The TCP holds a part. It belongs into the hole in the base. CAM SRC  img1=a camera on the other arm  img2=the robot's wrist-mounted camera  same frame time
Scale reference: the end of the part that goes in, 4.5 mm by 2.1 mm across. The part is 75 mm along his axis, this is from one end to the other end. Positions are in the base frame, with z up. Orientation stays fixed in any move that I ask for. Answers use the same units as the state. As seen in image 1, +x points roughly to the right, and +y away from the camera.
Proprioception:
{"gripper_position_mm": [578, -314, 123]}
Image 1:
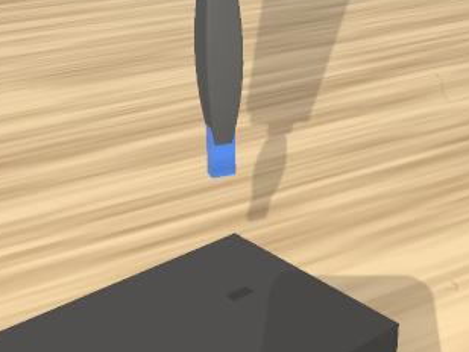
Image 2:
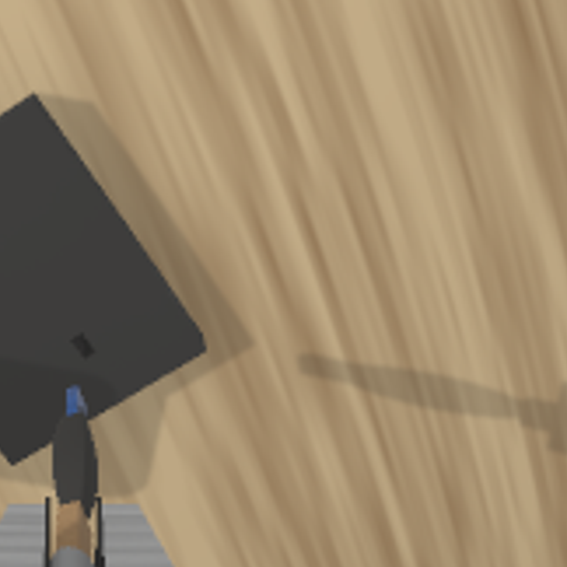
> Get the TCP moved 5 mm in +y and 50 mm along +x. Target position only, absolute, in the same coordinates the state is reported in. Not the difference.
[628, -309, 123]
